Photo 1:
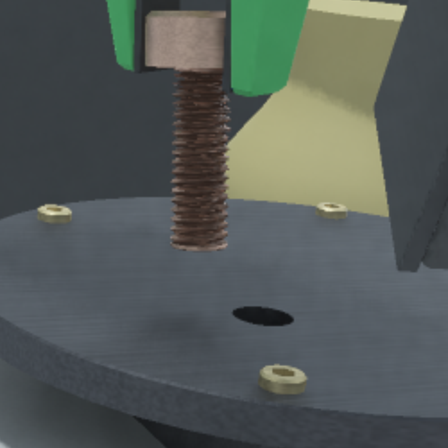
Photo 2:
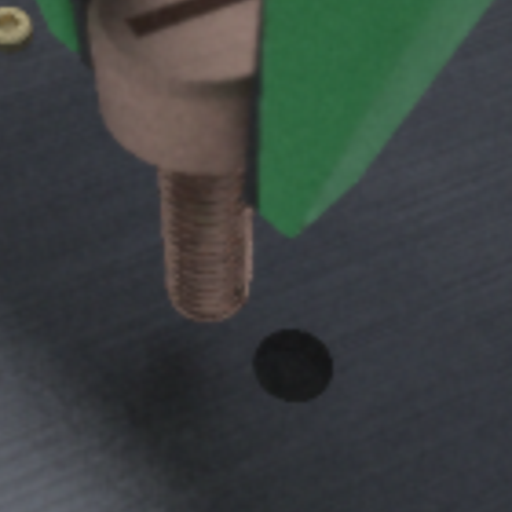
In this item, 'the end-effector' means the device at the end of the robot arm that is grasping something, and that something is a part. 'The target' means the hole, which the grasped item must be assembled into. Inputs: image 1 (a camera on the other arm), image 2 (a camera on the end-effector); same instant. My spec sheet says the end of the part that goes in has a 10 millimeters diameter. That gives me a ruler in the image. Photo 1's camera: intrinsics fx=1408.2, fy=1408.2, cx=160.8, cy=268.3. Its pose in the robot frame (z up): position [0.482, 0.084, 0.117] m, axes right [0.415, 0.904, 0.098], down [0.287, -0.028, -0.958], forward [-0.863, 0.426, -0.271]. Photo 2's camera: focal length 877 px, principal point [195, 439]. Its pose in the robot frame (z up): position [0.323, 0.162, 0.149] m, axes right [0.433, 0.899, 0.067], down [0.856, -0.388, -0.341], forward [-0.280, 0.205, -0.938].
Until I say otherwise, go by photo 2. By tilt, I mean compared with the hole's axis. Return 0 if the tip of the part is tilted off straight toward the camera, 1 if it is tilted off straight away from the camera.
0
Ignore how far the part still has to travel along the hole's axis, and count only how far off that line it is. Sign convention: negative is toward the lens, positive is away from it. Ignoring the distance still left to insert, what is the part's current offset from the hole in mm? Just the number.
2.0
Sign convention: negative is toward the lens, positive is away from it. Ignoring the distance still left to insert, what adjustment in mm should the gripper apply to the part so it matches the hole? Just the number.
-2.0
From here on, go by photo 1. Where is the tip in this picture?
[198, 247]
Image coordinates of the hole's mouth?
[263, 316]
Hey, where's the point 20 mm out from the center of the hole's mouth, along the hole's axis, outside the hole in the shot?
[277, 199]
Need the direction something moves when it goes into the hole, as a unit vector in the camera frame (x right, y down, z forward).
[-0.10, 0.96, 0.27]
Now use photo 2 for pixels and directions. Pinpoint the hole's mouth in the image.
[293, 365]
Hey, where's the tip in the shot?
[208, 289]
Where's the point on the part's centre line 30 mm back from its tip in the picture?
[205, 93]
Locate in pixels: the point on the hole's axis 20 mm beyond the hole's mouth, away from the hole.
[325, 287]
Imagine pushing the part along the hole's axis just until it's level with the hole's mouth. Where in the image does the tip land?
[202, 325]
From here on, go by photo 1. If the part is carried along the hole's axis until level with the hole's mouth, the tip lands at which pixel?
[193, 299]
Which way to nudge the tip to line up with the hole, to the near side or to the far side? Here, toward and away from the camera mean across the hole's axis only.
near side
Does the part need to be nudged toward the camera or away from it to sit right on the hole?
Toward it
